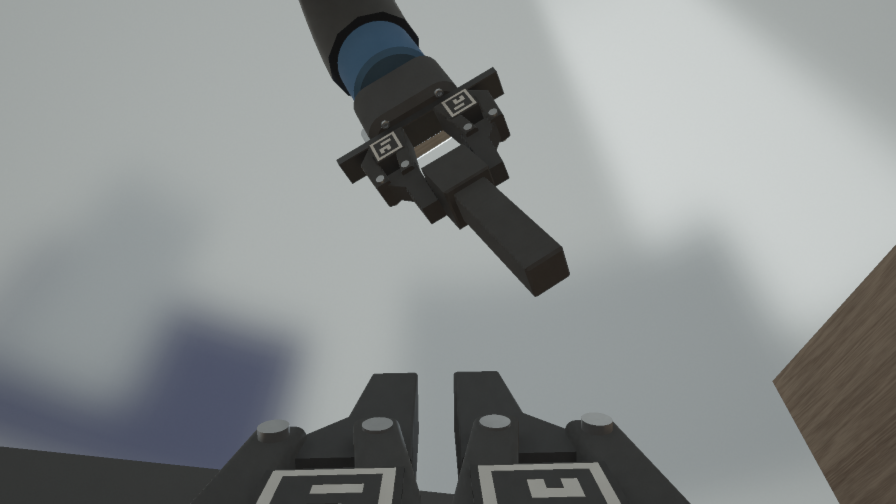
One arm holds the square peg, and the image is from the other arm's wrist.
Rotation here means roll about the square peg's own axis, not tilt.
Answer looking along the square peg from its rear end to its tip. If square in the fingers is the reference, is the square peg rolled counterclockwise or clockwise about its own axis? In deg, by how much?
Counterclockwise, 4°
